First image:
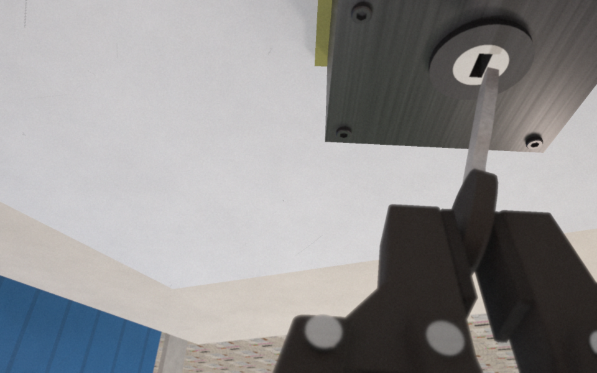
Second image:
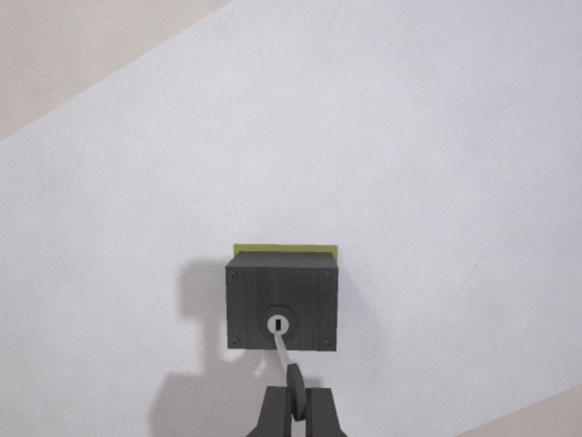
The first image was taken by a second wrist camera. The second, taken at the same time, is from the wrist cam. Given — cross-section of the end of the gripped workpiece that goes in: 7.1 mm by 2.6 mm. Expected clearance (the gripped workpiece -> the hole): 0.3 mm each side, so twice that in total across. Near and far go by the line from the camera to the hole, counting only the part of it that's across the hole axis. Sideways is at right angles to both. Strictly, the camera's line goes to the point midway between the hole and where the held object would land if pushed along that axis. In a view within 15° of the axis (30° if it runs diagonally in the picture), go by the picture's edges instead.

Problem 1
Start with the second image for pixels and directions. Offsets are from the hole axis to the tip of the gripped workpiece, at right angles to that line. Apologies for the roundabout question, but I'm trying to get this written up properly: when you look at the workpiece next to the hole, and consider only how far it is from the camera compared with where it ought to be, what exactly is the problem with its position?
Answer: It's too far from the camera

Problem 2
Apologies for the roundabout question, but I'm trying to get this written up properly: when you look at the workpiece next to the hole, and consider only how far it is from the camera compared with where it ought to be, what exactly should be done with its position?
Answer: Move it closer to the camera

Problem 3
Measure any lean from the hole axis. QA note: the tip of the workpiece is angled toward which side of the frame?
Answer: Left
